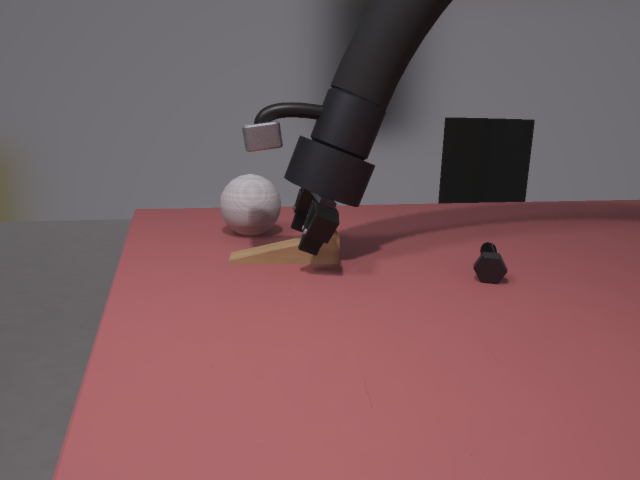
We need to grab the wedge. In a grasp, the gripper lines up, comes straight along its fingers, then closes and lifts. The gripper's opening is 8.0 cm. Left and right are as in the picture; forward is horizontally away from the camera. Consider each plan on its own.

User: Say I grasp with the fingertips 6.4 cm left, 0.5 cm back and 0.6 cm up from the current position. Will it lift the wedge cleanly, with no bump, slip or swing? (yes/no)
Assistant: no

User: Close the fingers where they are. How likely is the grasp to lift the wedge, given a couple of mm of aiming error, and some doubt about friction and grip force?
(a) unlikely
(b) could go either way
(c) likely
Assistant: c

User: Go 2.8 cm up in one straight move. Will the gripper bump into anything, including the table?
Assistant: No

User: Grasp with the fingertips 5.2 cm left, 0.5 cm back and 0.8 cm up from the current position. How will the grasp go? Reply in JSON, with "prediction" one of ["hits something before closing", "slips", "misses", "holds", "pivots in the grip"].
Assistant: {"prediction": "misses"}

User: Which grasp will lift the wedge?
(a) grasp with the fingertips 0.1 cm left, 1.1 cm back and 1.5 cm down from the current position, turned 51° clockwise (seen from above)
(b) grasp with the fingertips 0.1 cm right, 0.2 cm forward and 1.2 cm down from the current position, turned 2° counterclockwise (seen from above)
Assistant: (b)
